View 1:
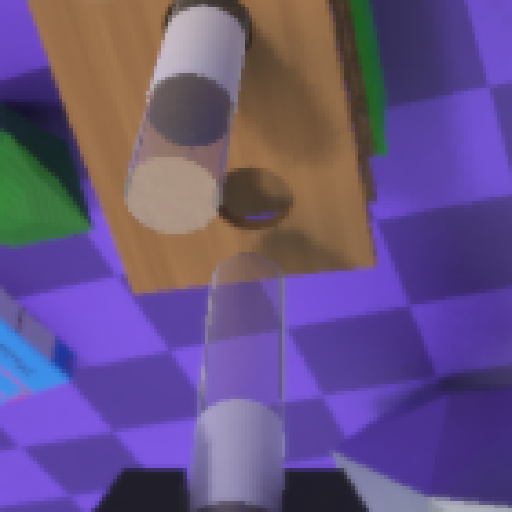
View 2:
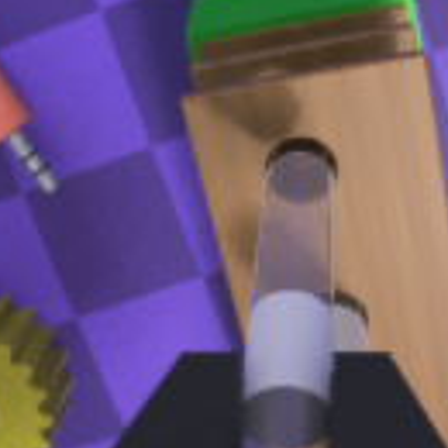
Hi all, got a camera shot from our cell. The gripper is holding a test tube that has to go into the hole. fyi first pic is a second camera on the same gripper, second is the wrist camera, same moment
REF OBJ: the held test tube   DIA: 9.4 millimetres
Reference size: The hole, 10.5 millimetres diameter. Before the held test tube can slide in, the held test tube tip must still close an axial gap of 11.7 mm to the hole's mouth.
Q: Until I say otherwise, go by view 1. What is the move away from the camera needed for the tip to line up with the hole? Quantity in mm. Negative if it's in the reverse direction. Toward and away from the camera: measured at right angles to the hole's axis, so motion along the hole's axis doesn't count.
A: -4

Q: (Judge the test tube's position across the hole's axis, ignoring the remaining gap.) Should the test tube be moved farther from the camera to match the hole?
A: No

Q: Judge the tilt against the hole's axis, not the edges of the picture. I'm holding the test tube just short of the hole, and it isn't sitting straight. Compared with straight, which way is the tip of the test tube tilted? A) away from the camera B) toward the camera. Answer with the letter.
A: A

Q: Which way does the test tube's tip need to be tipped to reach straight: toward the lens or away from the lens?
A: Toward the lens, by 9°.

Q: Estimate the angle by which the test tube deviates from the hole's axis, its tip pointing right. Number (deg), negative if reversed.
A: -1
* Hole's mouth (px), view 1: (252, 200)
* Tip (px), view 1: (248, 280)
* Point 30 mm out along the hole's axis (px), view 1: (234, 363)
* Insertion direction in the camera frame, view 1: [0.04, -0.74, 0.67]
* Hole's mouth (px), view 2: (301, 171)
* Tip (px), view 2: (299, 178)
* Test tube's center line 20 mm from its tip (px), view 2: (294, 268)
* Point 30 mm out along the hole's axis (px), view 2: (303, 267)
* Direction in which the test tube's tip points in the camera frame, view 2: [0.00, -0.62, 0.78]
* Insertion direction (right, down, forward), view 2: [-0.04, -0.49, 0.87]
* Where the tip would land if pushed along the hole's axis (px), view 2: (299, 146)
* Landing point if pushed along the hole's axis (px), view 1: (254, 223)

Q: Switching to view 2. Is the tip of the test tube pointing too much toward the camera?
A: Yes

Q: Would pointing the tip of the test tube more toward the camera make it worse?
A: Yes
